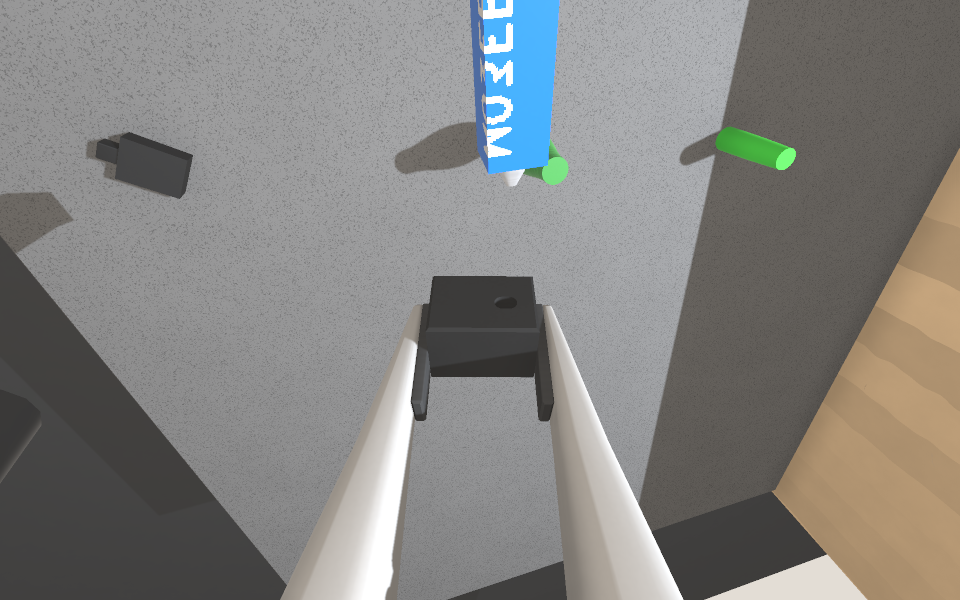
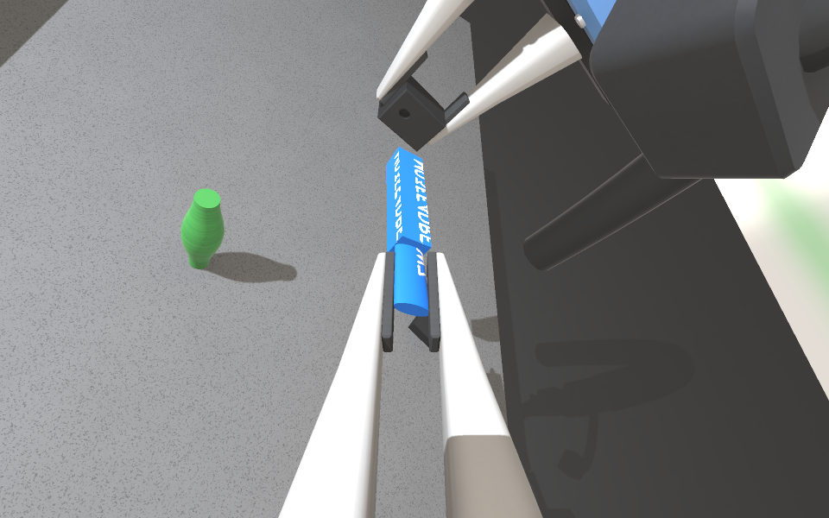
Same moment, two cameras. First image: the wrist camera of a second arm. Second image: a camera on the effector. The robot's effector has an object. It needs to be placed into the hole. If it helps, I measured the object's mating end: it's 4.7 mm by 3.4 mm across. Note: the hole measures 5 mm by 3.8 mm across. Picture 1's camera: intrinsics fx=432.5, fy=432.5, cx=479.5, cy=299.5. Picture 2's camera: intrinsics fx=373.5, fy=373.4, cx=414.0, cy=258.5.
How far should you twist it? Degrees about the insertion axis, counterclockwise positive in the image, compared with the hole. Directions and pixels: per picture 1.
-12.4

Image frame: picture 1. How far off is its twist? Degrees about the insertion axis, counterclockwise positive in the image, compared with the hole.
+12.4

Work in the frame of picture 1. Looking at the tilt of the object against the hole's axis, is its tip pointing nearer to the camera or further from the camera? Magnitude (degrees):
1.5 degrees further

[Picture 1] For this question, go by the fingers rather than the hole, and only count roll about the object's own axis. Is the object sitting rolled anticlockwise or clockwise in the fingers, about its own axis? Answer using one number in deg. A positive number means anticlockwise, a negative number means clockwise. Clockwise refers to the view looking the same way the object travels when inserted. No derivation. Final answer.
-32.0

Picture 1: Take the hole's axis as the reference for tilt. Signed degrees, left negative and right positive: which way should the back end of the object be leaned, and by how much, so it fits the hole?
+2.3°

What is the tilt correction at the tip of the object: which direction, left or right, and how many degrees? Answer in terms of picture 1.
Left, 2.3°
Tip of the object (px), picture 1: (511, 184)
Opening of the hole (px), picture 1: (505, 302)
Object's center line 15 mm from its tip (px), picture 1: (511, 94)
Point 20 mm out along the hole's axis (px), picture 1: (509, 225)
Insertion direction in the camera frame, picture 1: [0.00, 0.73, 0.69]
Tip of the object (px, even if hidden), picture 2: (403, 153)
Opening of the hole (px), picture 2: (404, 113)
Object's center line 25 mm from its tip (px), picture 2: (406, 198)
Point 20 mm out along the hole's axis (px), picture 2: (403, 140)
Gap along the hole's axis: 28.4 mm
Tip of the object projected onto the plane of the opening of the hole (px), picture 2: (404, 114)
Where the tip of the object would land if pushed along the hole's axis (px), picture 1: (505, 302)
